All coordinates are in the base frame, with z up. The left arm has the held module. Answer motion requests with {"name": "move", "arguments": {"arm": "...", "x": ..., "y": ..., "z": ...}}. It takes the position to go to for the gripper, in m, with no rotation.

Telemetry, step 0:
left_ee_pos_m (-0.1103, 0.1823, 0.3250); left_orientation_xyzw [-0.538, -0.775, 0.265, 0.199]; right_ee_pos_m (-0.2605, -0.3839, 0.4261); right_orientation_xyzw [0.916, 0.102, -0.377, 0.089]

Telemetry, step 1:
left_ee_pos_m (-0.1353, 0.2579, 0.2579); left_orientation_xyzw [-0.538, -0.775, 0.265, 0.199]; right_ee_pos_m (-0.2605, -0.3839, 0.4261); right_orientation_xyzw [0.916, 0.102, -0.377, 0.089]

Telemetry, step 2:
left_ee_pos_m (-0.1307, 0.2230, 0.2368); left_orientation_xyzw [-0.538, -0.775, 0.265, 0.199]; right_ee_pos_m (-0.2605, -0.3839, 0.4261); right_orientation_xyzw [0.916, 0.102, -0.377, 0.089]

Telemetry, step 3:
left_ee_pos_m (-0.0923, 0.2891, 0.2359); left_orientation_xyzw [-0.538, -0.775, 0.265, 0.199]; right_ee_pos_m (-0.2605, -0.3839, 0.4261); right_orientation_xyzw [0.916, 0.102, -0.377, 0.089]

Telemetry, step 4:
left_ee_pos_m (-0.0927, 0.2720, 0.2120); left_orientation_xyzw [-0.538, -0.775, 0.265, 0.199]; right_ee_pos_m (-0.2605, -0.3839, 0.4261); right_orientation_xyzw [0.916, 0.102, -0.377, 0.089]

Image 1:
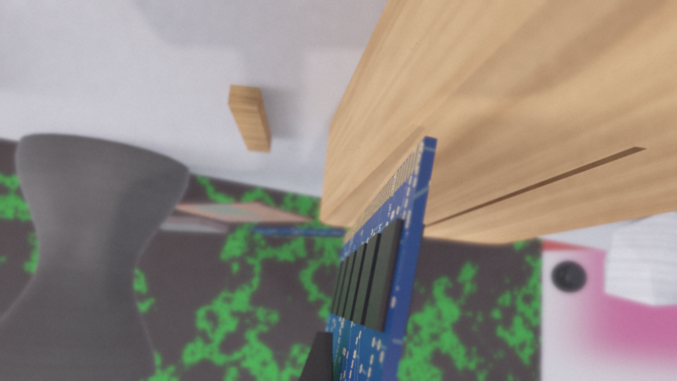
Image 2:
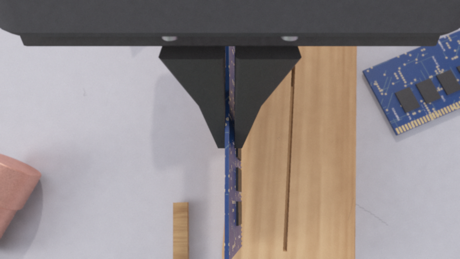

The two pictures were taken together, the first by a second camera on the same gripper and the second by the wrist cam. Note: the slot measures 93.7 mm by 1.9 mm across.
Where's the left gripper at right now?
(-0.0927, 0.2720, 0.2120)

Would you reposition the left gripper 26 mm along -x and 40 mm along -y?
{"name": "move", "arguments": {"arm": "left", "x": -0.1187, "y": 0.2320, "z": 0.2120}}

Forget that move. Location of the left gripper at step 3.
(-0.0923, 0.2891, 0.2359)
